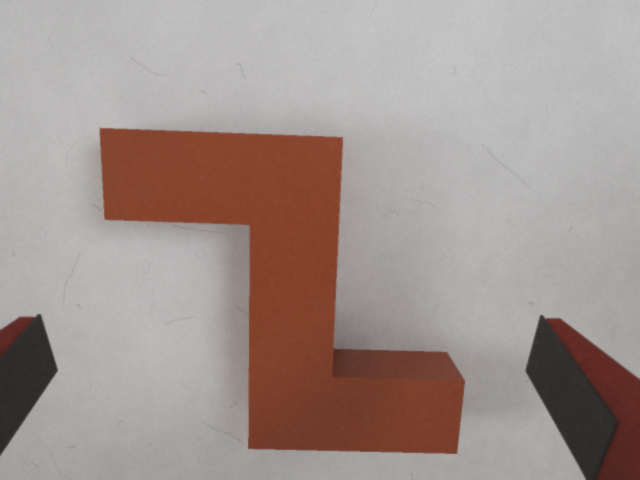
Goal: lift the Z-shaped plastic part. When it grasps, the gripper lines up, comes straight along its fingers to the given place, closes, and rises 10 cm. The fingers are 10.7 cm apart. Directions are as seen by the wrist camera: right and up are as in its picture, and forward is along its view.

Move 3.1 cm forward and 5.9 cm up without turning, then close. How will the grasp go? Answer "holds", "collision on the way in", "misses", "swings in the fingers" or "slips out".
misses

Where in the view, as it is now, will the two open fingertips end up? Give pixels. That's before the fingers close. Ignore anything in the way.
[112, 113] and [486, 116]

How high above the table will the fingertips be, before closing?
2.9 cm
